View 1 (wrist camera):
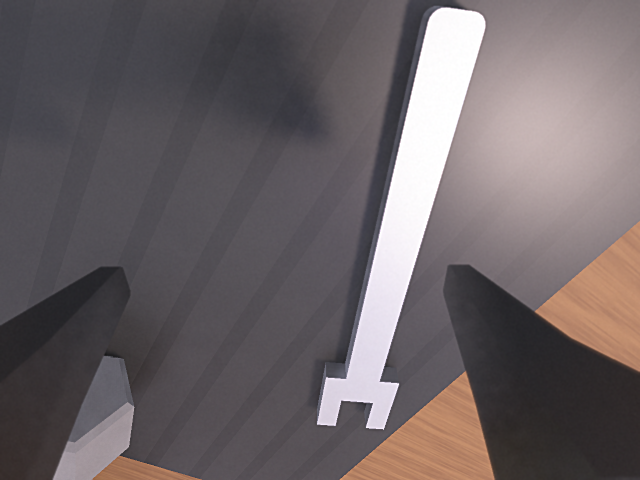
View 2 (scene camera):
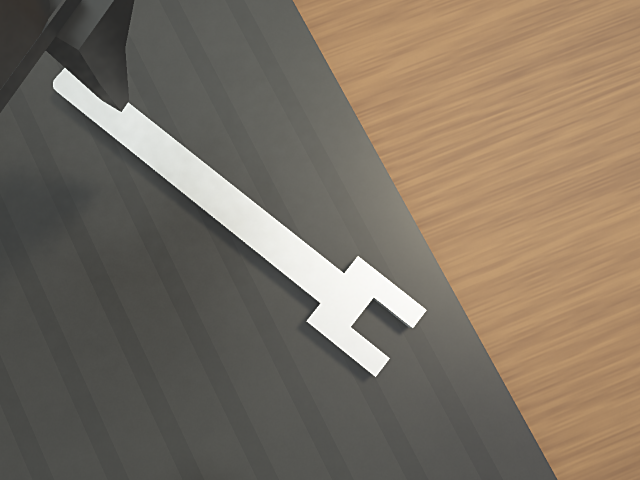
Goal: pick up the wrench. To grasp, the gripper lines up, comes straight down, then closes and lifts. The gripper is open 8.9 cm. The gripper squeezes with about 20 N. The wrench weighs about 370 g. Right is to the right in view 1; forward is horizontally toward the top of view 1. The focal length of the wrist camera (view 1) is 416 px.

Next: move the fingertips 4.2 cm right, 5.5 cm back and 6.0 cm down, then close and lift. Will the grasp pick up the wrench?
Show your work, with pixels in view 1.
Open fingertips: (295, 293) and (483, 292)
Their height above the table: 0.5 cm
Way in: clear.
The fingers overlap it by 0.5 cm from their tips.
Width at the pads: 1.9 cm
Once gripped, the pads press on it about 5° from head-on.
Weight: about 370 g
Center of mass: (382, 292), 0.1 cm horizontally from the middle of where it's gripped
The pads can hold that.
Answer: Yes
